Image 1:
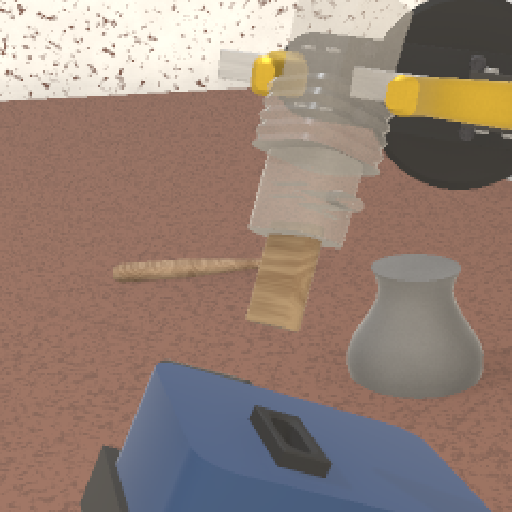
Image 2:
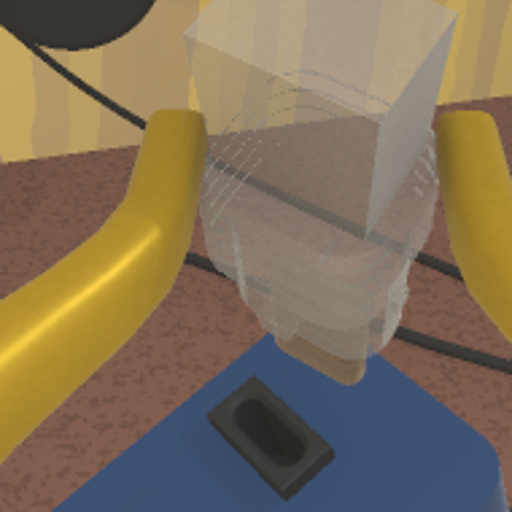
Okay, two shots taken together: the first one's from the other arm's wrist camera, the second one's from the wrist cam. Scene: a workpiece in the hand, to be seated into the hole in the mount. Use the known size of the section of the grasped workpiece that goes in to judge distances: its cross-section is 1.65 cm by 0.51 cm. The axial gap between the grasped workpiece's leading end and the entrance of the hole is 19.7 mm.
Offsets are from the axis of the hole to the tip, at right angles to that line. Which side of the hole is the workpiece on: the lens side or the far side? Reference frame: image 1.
the far side
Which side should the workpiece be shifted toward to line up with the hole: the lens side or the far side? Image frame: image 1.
the lens side
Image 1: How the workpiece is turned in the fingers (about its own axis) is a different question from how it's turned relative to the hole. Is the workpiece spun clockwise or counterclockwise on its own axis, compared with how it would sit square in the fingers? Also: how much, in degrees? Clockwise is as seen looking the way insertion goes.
30.2 degrees clockwise
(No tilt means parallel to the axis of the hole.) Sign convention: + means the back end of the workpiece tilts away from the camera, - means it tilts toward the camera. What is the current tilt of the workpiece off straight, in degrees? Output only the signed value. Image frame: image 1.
+15.4
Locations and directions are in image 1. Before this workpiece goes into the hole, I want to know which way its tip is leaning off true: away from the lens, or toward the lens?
Toward the lens
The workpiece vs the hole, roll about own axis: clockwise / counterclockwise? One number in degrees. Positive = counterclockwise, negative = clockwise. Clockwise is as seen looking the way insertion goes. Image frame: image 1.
+17.3
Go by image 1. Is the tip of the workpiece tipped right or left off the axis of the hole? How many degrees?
8.7 degrees right
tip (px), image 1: (271, 325)
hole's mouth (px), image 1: (292, 432)
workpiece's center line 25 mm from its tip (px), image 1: (299, 219)
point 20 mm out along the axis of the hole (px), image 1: (326, 352)
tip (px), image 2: (319, 355)
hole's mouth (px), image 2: (266, 428)
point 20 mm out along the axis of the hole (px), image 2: (236, 363)
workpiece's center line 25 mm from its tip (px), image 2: (319, 281)
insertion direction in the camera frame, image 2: [0.23, 0.73, 0.65]
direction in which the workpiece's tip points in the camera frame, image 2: [0.01, 0.59, 0.81]
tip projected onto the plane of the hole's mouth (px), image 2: (343, 420)
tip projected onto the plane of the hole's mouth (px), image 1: (239, 403)
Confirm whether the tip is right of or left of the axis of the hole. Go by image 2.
right
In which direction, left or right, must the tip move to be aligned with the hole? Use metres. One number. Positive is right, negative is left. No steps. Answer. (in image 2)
-0.0133
